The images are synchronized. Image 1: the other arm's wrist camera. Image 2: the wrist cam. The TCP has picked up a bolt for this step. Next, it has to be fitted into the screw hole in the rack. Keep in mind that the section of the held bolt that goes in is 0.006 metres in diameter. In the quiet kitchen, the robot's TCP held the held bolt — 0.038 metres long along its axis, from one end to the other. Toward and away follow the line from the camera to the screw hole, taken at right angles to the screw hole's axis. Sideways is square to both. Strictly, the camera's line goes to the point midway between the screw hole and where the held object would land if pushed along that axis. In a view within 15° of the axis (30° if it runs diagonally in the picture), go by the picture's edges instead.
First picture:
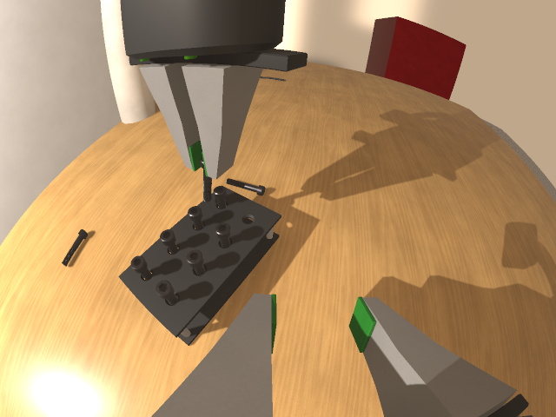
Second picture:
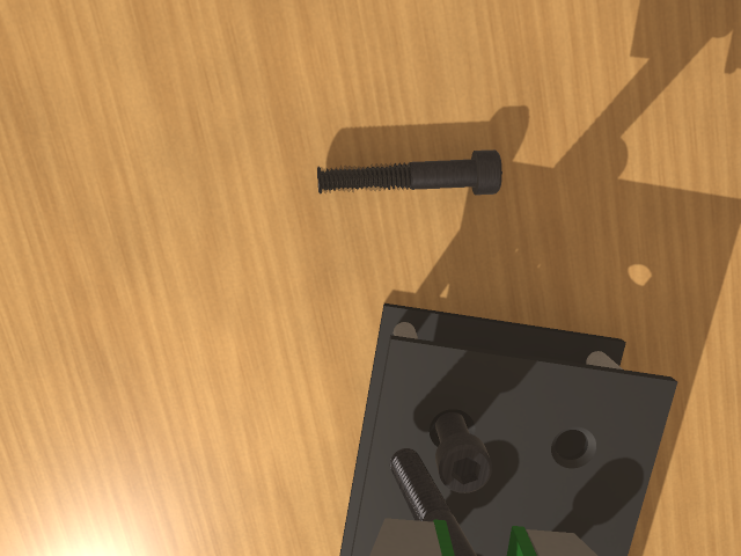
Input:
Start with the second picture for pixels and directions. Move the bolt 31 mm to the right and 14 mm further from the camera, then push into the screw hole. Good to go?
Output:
Not yet. Swing the bolt's tail end 10 degrees to the left and 5 degrees nearer to the camera, pivoting on its tip. Then make that move, and slide it straight in.
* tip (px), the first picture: x=207, y=198
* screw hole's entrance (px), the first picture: x=248, y=219
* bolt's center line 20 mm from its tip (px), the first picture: x=207, y=179
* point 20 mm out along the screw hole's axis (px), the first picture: x=247, y=198
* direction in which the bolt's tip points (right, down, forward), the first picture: [-0.23, 0.61, 0.76]
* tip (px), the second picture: x=404, y=461
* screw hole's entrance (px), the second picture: x=573, y=447
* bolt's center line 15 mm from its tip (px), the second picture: x=429, y=508
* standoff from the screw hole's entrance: 5 mm
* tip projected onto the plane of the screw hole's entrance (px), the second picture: x=402, y=448
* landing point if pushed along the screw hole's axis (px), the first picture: x=208, y=203
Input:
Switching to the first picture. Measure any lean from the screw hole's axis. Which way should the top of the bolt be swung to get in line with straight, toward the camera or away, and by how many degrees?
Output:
Away from the camera, 7°
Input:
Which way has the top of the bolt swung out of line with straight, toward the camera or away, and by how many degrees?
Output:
Toward the camera, 7°
